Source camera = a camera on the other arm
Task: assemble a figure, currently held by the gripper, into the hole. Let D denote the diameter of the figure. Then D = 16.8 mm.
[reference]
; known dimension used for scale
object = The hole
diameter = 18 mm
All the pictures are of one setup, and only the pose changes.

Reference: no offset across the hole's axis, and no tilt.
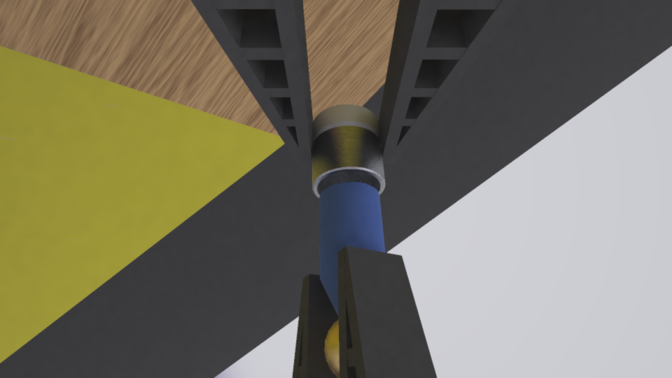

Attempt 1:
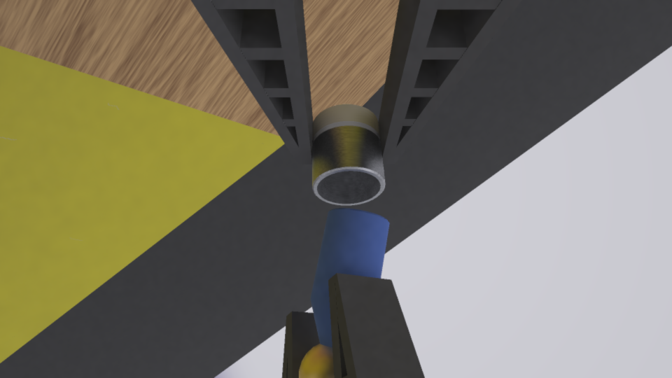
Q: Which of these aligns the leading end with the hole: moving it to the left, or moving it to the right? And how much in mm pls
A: Left, 2.3 mm
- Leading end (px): (358, 216)
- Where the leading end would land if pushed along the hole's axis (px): (356, 187)
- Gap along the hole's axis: 9.2 mm

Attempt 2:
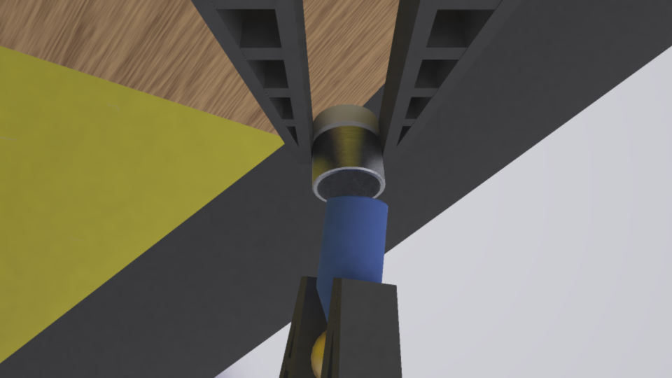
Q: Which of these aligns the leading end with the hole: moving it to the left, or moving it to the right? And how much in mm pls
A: Left, 2.1 mm
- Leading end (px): (357, 202)
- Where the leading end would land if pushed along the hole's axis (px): (356, 185)
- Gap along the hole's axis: 5.4 mm

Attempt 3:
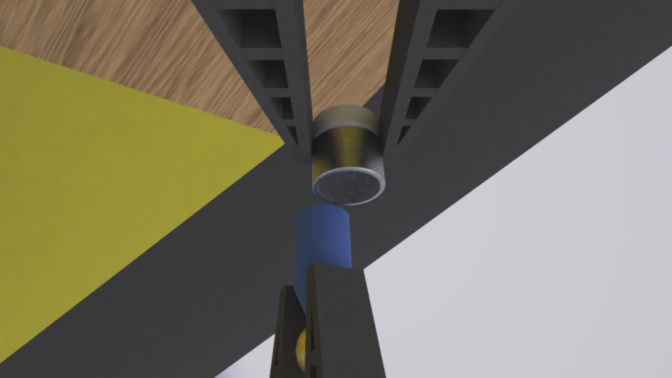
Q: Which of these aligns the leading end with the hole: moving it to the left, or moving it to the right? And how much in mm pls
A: Right, 8.1 mm
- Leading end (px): (322, 216)
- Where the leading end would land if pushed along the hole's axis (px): (322, 215)
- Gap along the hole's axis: 0.1 mm

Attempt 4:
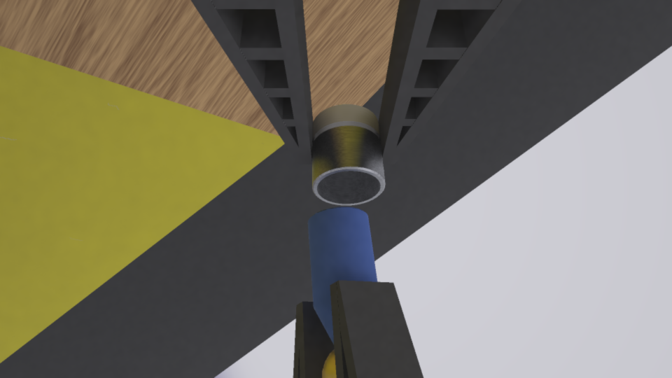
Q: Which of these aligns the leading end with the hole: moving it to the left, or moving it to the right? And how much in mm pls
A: Right, 3.4 mm
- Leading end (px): (337, 218)
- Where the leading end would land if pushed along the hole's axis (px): (336, 193)
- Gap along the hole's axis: 8.0 mm

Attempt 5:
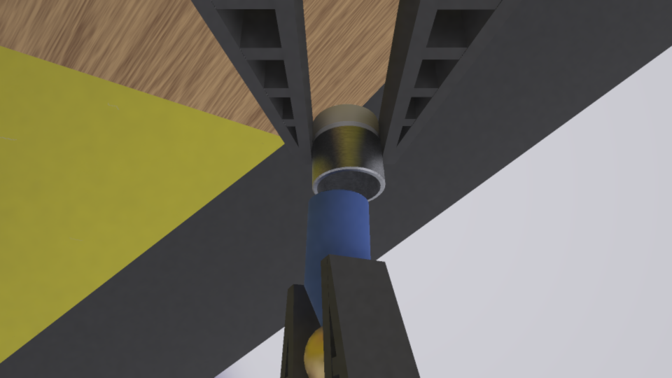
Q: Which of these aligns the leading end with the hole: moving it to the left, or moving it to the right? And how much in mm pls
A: Right, 3.1 mm
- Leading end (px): (338, 203)
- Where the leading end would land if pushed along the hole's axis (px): (338, 190)
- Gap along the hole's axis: 4.2 mm

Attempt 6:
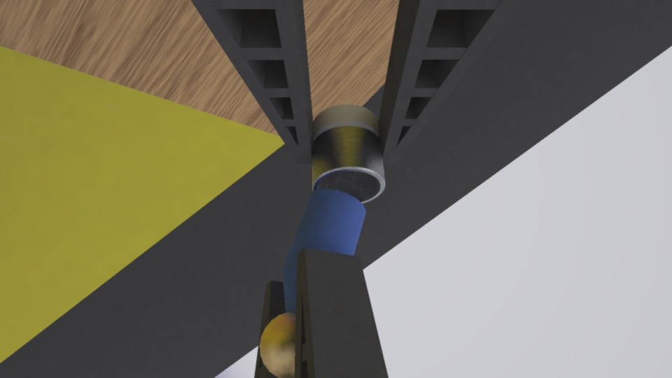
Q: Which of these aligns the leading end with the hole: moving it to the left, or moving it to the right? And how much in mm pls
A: Right, 3.3 mm
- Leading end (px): (337, 203)
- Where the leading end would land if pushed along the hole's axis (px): (337, 195)
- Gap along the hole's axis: 2.6 mm

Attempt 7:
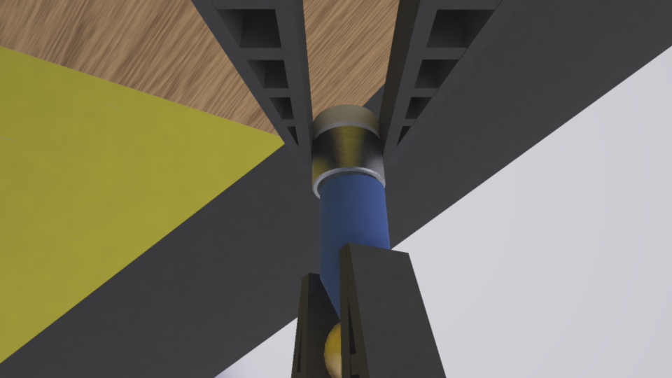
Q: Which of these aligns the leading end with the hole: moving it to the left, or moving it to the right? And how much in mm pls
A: Left, 0.9 mm
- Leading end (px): (352, 190)
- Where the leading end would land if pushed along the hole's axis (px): (351, 175)
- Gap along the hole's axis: 4.7 mm
